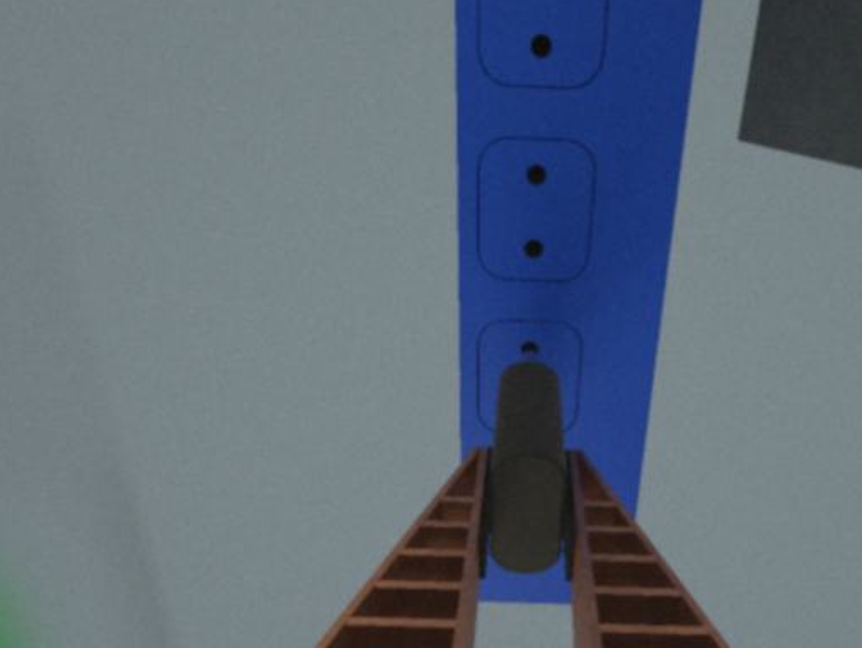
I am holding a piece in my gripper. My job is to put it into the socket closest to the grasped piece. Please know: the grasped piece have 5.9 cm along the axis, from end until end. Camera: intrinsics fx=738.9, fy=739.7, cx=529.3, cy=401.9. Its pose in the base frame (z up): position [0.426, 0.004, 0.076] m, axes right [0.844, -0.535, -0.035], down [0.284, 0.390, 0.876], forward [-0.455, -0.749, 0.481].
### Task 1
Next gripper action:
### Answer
It's lined up and straight, so slide it straight in.
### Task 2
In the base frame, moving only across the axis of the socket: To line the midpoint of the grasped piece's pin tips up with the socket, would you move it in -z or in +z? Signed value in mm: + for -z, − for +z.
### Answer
-0.4
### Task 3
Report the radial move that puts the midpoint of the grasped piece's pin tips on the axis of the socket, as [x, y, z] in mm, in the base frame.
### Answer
[0.0, 0.0, 0.4]
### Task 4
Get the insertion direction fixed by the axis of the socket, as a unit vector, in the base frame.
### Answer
[-0.53, -0.85, 0.00]
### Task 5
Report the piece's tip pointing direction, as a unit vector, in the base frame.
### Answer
[-0.53, -0.85, 0.00]
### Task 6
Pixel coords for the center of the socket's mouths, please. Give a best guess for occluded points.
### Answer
(528, 379)
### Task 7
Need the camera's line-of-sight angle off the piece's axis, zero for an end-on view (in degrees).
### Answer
28
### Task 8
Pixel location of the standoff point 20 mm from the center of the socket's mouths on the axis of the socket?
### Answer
(527, 414)
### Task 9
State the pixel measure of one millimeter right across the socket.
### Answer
3.5
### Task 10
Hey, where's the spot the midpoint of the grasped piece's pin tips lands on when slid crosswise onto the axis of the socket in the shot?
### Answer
(528, 388)
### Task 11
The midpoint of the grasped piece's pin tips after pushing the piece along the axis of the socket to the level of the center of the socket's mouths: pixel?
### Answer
(528, 378)
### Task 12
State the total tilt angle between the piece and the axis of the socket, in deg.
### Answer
0
